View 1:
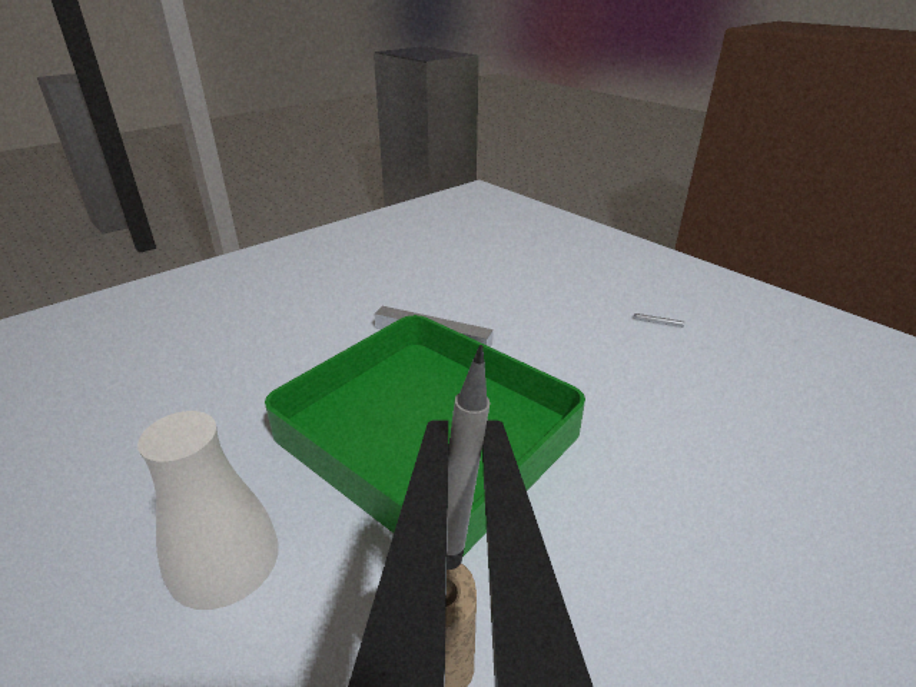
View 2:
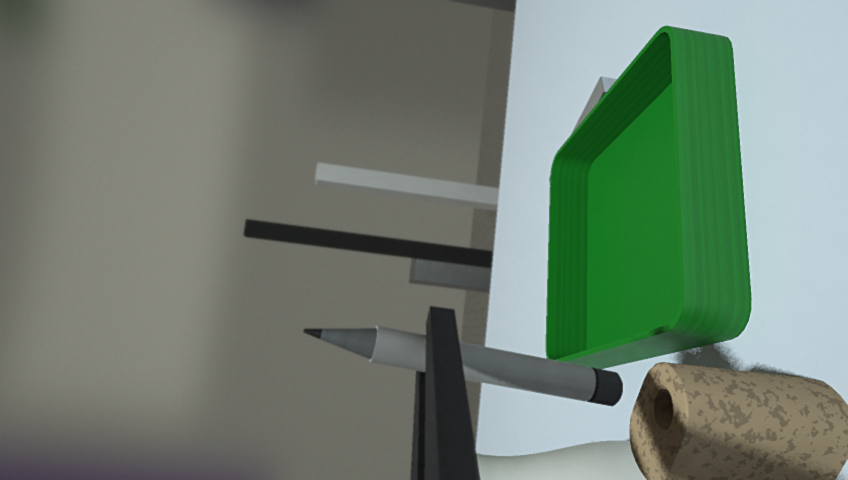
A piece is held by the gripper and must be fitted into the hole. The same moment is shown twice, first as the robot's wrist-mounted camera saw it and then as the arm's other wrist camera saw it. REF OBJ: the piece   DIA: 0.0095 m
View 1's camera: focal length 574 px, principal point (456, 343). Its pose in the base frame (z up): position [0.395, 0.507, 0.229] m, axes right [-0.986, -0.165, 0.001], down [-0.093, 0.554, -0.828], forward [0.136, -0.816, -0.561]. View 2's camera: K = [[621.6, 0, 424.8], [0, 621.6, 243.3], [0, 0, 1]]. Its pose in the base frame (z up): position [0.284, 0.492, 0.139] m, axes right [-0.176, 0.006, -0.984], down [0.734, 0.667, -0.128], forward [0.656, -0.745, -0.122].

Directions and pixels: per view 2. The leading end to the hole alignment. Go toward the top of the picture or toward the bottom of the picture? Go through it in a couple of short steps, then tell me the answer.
Leading end at (616, 389), hole at (660, 408)
Gap along the axis ≈ 12.8 mm
Pushed straight in, it lands at (659, 394)
Its miss has a component of 14.7 px toward the top of the picture
Scale that way ≈ 3.69 px/mm
Offset = 14.7 / 3.69 = 4.0 mm
Answer: Down
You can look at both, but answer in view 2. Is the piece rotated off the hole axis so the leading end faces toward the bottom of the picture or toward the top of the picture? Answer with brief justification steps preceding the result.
Leading end at (616, 389)
50 mm back along its center line: (443, 356)
If it were straight, that would be at (438, 371)
The difference has a component of 14.2 px toward the top of the picture
At about 3.84 px/mm, that's 14.2 / 3.84 = 3.7 mm
Its back end leans asin(3.7 / 50) = 4° that way, so its leading end points toward the bottom of the picture
Answer: Down
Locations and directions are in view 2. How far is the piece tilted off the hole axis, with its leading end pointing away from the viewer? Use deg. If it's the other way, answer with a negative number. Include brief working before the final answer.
If it were straight, the piece would be seen about 65° from end-on
It's seen about 61° from end-on
Its back end leans 65 - 61 = 4° toward the viewer, so its leading end points away from the viewer
Answer: +4
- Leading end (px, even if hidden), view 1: (448, 559)
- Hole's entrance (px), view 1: (441, 590)
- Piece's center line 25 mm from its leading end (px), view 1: (455, 509)
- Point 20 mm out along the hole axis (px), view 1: (440, 554)
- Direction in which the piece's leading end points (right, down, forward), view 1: [-0.10, 0.82, 0.56]
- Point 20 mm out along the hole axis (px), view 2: (591, 402)
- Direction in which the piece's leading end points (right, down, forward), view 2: [0.96, 0.21, 0.17]
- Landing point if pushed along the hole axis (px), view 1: (448, 581)
